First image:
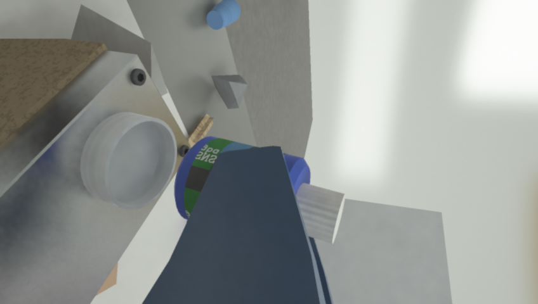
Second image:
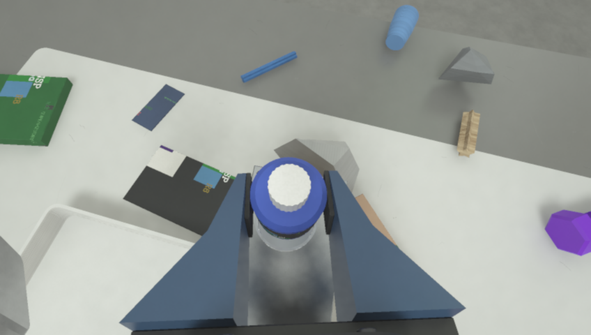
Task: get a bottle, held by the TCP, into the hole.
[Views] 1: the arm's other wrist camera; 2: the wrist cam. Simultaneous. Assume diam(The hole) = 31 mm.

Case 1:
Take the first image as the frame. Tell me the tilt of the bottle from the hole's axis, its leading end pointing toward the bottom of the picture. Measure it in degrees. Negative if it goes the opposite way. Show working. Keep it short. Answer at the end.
Leading end at (198, 176)
30 mm back along its center line: (282, 201)
If it were straight, that would be at (282, 201)
The difference has a component of 0.4 px toward the bottom of the picture
At about 3.4 px/mm, that's 0.4 / 3.4 = 0.1 mm
Its tail end leans asin(0.1 / 30) = 0° that way
So: 0

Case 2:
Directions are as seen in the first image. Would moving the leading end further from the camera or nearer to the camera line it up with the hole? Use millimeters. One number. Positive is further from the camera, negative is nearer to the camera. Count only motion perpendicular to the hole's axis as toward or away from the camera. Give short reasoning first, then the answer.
Leading end at (198, 176), hole at (145, 163)
Gap along the axis ≈ 21.7 mm
Pushed straight in, it lands at (148, 161)
Its miss has a component of 1.2 px further from the camera
Scale that way ≈ 1.95 px/mm
Offset = 1.2 / 1.95 = 0.6 mm
So: -0.6
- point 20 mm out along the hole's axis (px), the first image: (192, 177)
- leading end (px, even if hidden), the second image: (287, 208)
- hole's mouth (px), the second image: (286, 217)
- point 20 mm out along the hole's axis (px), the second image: (286, 211)
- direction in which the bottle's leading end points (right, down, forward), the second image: [-0.02, 0.29, 0.96]
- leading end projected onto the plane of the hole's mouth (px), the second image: (286, 215)

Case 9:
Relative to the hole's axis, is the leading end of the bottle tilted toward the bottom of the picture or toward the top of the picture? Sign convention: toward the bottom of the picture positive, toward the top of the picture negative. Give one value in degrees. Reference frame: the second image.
0
